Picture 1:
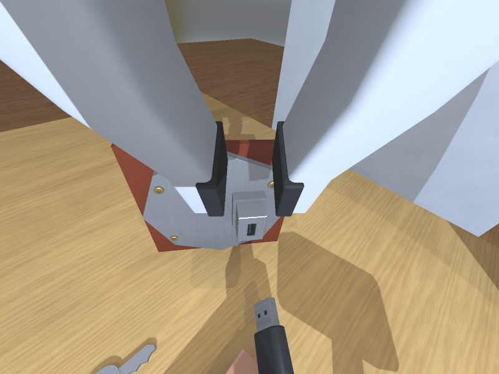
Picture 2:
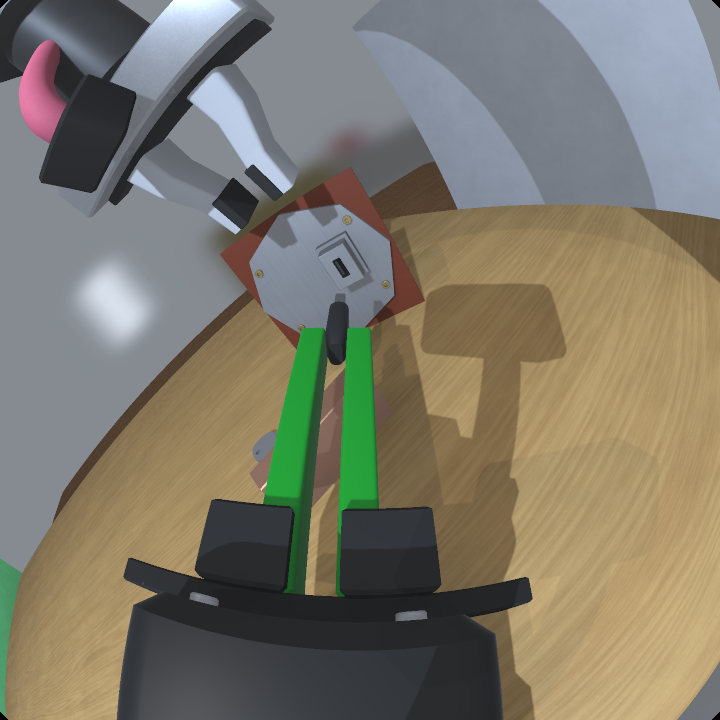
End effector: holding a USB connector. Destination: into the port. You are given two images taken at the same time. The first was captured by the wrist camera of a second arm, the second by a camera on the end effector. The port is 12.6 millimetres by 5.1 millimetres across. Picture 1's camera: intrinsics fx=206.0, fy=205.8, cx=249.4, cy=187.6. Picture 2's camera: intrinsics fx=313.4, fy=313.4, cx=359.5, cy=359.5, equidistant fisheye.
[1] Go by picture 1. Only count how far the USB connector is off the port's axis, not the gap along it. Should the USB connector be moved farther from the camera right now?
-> No
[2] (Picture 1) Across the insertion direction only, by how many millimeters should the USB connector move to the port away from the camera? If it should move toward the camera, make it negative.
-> -3.3 mm
